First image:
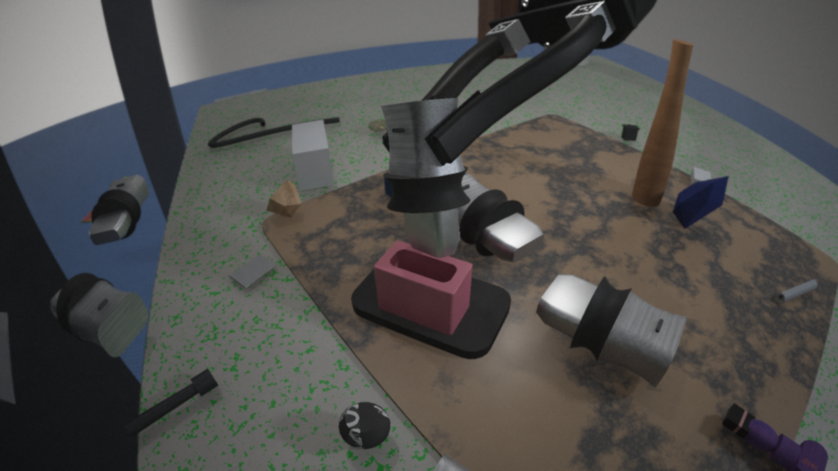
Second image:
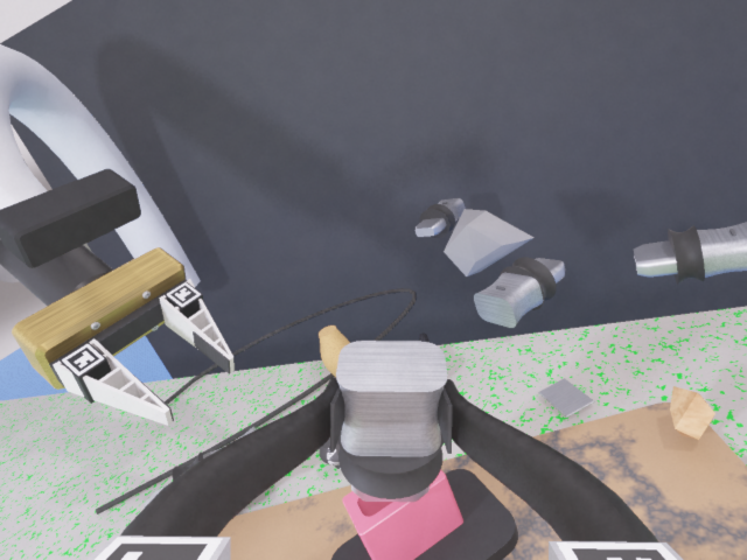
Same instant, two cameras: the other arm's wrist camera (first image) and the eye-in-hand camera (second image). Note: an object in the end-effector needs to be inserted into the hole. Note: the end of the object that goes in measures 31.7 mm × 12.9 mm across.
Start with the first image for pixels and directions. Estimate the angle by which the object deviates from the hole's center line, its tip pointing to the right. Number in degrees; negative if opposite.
5
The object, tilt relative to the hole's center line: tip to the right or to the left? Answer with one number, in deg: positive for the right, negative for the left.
5
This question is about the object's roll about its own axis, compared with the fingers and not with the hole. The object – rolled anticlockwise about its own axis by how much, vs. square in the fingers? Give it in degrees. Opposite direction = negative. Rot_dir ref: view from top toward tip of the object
0
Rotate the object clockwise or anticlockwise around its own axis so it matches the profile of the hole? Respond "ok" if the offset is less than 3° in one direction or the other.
Anticlockwise
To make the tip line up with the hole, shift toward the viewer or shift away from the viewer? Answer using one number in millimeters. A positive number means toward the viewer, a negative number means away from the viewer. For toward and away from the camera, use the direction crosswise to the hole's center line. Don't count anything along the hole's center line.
4.5
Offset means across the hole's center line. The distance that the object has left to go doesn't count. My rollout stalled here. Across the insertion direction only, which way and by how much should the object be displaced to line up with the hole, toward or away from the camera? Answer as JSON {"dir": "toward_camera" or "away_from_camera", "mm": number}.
{"dir": "toward_camera", "mm": 4.5}
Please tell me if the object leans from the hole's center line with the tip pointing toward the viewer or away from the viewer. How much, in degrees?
Toward, 21°
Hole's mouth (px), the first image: (422, 265)
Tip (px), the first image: (432, 249)
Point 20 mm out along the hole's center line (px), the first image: (422, 231)
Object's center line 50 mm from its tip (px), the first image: (422, 144)
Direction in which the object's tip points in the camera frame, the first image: [0.10, 0.95, 0.29]
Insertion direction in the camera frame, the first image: [0.02, 0.79, 0.61]
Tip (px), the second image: (390, 490)
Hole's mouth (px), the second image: (392, 487)
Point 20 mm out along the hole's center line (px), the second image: (377, 453)
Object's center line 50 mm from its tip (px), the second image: (391, 404)
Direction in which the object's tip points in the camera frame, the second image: [-0.01, 0.85, 0.52]
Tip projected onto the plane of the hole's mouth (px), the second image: (394, 499)
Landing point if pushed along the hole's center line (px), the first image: (432, 258)
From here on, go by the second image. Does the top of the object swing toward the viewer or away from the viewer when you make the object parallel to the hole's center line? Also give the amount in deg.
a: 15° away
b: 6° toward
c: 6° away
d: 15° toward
a
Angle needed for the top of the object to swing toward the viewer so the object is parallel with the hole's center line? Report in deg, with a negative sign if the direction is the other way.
-15
